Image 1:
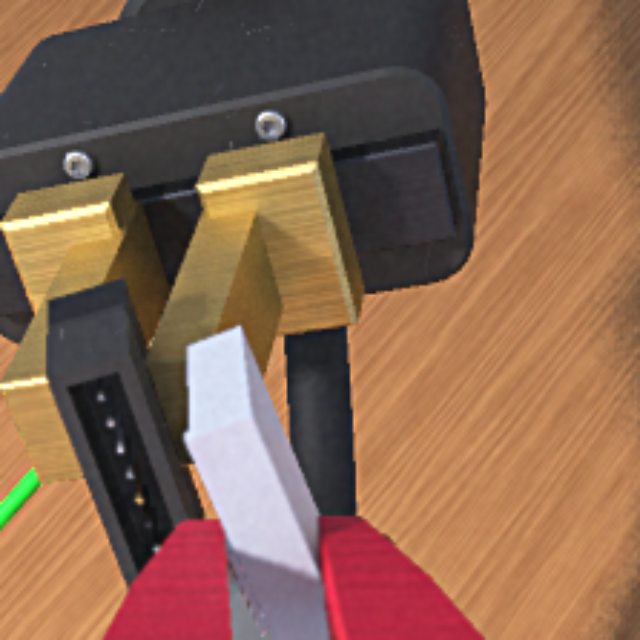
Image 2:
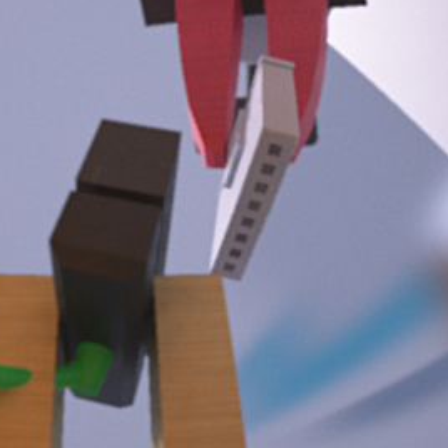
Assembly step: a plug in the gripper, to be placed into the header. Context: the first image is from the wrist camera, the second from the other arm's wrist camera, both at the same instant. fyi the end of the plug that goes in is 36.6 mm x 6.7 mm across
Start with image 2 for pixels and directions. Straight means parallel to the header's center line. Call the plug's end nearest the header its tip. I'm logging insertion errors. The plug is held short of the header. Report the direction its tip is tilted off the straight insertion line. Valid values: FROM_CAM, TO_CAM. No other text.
TO_CAM
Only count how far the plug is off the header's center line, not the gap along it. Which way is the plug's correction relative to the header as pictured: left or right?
Left
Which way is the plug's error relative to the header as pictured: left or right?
Right
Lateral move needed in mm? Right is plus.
-19.1 mm
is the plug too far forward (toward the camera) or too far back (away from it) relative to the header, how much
too far back, 7.0 mm
